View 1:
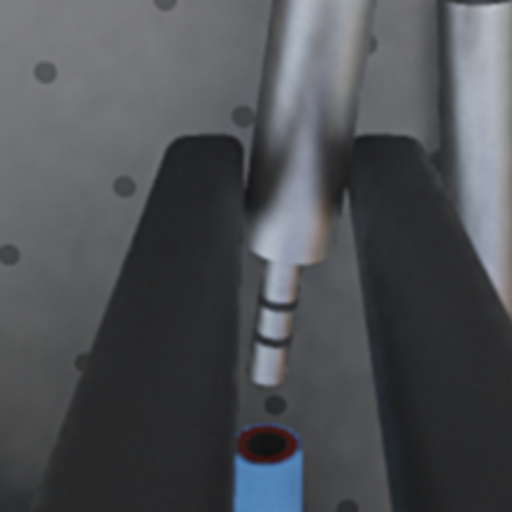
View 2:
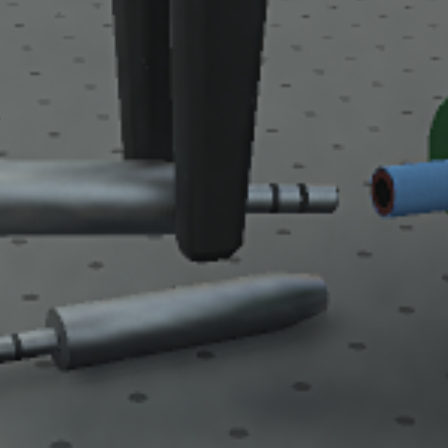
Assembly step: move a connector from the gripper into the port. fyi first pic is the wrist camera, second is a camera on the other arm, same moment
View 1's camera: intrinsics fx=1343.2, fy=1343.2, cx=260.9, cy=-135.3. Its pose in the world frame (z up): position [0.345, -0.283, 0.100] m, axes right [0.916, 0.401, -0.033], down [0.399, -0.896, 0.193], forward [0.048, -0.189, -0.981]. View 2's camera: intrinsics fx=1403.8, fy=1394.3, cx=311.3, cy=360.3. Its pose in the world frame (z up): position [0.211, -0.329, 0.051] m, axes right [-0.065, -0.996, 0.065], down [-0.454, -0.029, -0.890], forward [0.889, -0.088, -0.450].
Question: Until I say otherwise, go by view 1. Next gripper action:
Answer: Swing the connector's rear end 8° left and 4° away from the camera, pivoting on its leading end. Then slide it straight in.

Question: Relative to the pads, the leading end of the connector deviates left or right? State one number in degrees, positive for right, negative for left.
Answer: -8
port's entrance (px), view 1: (266, 444)
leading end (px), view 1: (265, 377)
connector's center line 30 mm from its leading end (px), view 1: (314, 64)
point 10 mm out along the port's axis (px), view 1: (266, 342)
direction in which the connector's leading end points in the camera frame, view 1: [-0.13, 0.96, 0.26]
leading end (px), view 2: (335, 198)
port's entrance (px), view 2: (383, 192)
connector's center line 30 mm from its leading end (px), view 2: (88, 198)
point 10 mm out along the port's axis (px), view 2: (310, 201)
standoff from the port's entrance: 7 mm
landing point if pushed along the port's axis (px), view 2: (383, 192)
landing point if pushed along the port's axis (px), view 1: (265, 444)

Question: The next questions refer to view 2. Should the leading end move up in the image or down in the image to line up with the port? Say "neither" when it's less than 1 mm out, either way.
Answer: neither

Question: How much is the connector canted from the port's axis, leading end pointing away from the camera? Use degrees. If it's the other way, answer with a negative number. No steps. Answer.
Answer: -6

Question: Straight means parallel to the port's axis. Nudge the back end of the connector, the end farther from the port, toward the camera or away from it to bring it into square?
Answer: Toward the camera
